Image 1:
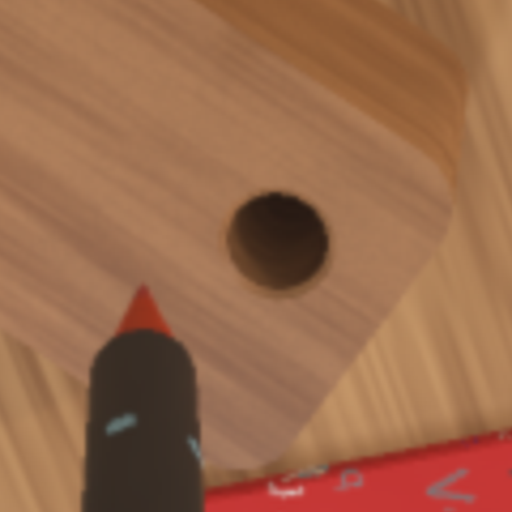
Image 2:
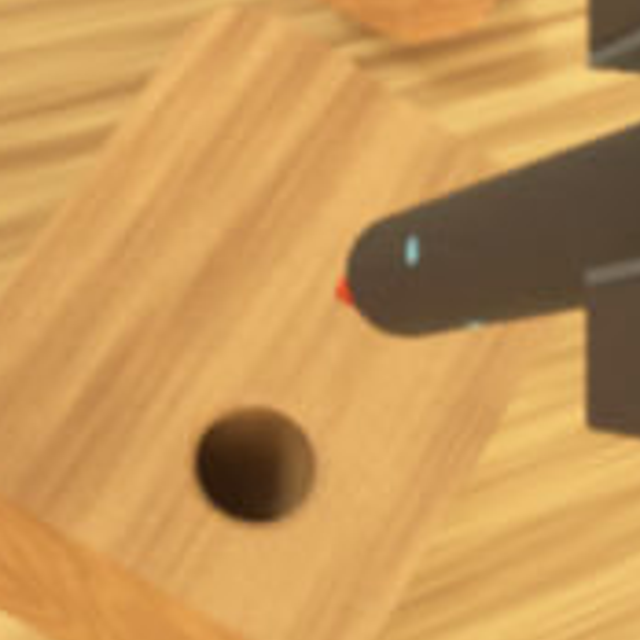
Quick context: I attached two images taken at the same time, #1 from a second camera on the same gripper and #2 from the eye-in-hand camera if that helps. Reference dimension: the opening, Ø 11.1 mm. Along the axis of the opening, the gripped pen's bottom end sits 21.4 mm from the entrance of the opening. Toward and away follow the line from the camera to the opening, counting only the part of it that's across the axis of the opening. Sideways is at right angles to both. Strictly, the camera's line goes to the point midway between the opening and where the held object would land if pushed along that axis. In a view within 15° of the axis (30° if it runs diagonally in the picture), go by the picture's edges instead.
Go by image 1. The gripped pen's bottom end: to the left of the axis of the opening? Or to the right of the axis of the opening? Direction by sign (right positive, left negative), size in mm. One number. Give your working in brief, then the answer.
Leading end at [143, 288], opening at [276, 244]
Gap along the axis ≈ 21.4 mm
Pushed straight in, it lands at [180, 221]
Its miss has a component of 96.1 px left
Scale that way ≈ 9.23 px/mm
Offset = 96.1 / 9.23 = 10.4 mm
=> -10.4
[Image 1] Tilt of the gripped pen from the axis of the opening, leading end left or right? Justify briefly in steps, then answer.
Leading end at [143, 288]
30 mm back along its center line: [143, 423]
If it were straight, that would be at [74, 411]
The difference has a component of 67.0 px right
At about 11.95 px/mm, that's 67.0 / 11.95 = 5.6 mm
Its tail end leans asin(5.6 / 30) = 11° that way, so its leading end points left
=> left
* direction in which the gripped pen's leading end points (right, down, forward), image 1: [-0.01, -0.38, 0.92]
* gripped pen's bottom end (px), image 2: [339, 294]
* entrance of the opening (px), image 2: [258, 462]
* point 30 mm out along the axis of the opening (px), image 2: [348, 393]
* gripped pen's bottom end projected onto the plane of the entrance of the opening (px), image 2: [277, 352]
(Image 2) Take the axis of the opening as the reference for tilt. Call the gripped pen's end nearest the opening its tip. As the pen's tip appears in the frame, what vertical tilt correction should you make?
Tip tilted down
